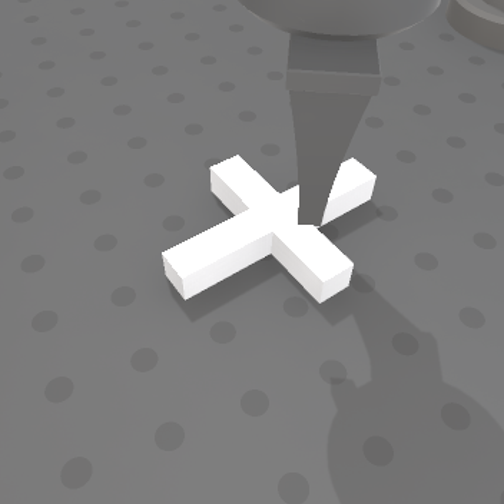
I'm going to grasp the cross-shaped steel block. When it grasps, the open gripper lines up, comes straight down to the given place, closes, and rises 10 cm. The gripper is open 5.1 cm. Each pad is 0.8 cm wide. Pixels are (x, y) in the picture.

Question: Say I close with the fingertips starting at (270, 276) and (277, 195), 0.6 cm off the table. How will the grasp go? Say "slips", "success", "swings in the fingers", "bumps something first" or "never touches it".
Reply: success
